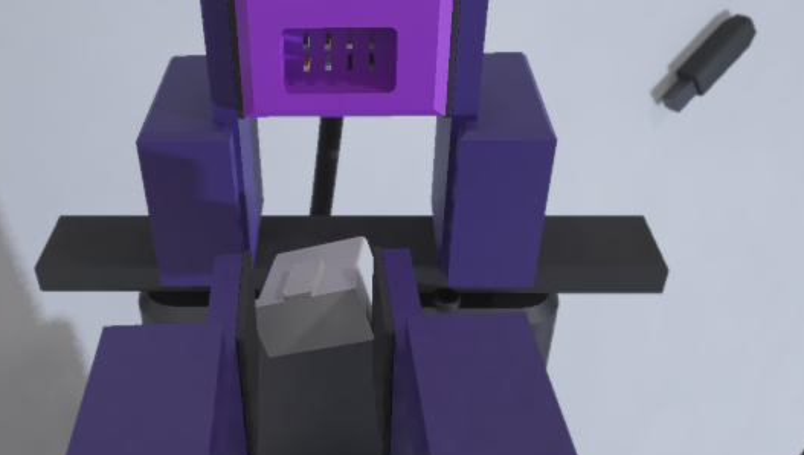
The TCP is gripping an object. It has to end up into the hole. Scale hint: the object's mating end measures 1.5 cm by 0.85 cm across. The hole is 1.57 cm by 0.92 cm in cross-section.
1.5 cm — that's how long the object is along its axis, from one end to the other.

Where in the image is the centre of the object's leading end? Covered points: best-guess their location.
[328, 267]
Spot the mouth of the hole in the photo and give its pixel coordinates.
[338, 61]
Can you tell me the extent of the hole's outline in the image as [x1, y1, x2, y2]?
[279, 26, 398, 94]
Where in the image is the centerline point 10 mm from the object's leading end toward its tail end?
[316, 304]
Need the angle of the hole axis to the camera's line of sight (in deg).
21°
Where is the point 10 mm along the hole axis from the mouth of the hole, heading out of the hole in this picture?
[337, 90]
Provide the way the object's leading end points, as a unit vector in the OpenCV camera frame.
[0.18, -0.56, 0.81]
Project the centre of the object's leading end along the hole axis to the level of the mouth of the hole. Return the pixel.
[328, 262]
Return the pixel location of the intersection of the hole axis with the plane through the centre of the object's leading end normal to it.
[338, 64]
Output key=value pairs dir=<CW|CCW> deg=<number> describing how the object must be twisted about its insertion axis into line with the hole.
dir=CW deg=18
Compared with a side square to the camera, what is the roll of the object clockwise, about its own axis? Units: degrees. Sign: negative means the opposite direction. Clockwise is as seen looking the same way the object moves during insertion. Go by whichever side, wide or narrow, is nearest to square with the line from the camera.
-34
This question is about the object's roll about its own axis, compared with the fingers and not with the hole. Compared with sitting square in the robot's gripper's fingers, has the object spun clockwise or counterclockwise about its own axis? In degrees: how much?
Counterclockwise, 18°
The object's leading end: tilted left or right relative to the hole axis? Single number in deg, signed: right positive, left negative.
8
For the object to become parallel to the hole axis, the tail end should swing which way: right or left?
Right
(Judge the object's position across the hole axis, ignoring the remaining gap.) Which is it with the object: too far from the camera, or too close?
Too far from the camera, 32.7 mm.
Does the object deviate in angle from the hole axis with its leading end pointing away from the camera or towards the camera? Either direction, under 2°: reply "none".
none
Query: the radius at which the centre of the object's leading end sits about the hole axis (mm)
32.7 mm
